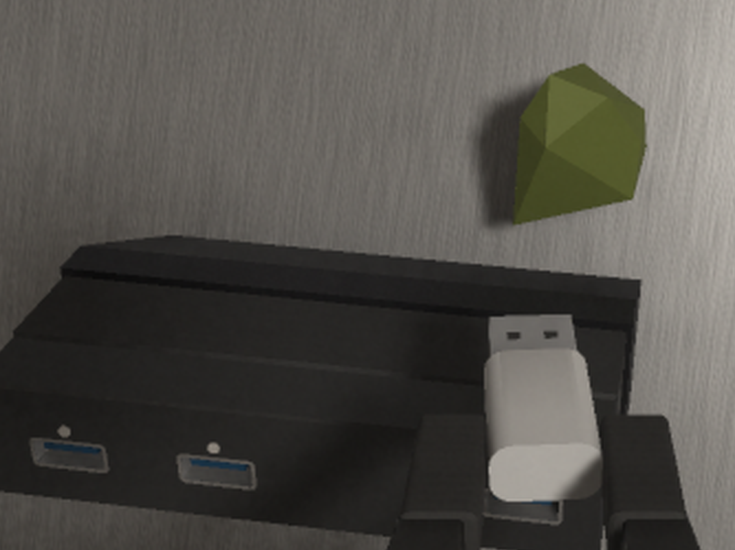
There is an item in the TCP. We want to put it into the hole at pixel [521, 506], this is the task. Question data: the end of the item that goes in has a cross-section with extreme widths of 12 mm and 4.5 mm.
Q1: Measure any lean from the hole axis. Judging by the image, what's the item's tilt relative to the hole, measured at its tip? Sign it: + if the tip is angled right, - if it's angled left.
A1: -11°
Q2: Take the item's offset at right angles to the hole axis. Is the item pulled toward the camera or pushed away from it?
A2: pulled
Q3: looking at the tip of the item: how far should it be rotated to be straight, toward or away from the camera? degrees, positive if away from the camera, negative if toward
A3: -2°
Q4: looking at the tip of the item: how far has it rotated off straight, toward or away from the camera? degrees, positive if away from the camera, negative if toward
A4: +2°
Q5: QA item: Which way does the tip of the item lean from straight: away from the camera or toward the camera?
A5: The tip leans 2° away from the camera.
